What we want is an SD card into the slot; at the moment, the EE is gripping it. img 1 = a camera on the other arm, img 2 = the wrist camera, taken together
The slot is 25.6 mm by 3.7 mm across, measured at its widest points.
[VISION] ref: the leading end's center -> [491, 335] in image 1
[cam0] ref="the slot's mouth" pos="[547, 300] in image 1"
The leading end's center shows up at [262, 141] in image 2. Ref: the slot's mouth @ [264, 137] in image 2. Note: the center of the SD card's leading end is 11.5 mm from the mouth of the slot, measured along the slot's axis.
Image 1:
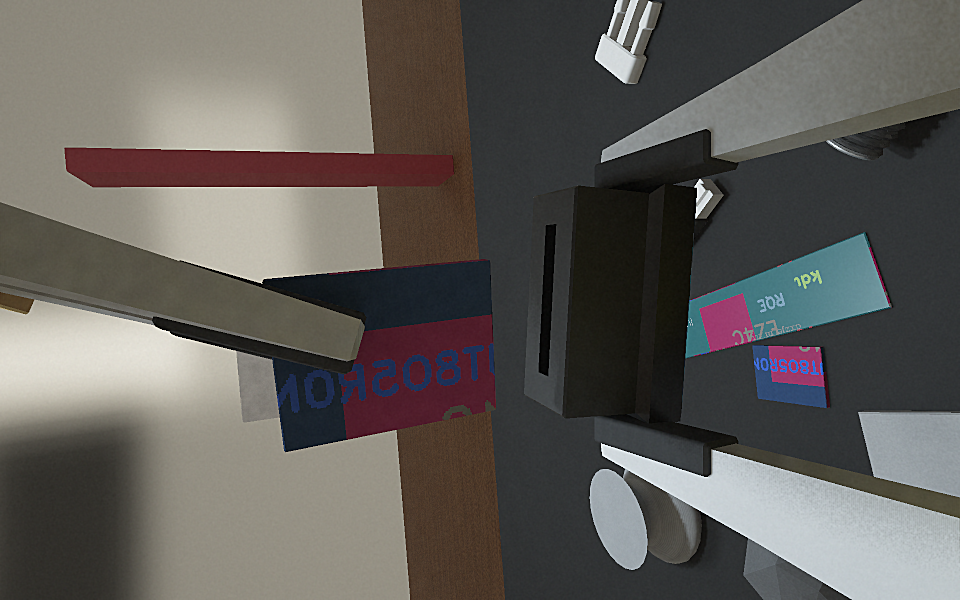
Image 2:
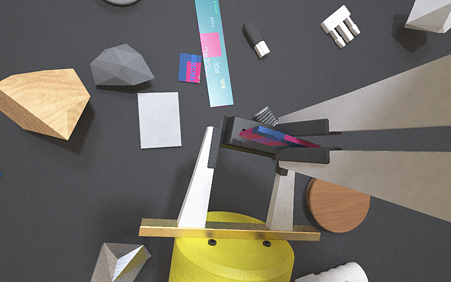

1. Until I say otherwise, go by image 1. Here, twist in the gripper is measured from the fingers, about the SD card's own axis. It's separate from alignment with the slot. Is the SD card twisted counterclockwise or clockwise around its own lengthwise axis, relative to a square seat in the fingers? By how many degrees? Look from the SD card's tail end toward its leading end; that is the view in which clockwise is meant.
clockwise, 18.1°
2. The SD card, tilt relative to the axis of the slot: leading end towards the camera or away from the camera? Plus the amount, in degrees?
towards, 0.4°
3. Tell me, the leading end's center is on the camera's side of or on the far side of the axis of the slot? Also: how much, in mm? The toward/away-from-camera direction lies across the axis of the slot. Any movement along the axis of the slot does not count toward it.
camera's side, 3.0 mm
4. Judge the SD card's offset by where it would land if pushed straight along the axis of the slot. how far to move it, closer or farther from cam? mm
farther, 3.0 mm
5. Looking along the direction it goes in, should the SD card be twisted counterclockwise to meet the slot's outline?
Yes.
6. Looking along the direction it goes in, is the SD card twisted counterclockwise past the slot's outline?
No.
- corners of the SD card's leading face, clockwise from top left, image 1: [485, 258], [490, 260], [496, 409], [491, 405]
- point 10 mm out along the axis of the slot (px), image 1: [492, 299]
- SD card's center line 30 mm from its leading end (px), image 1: [289, 365]
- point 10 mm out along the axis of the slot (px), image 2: [272, 136]
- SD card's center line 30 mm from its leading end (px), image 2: [287, 138]
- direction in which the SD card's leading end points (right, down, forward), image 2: [-0.15, 0.03, 0.99]
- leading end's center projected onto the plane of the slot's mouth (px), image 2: [253, 141]
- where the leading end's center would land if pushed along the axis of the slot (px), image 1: [555, 335]
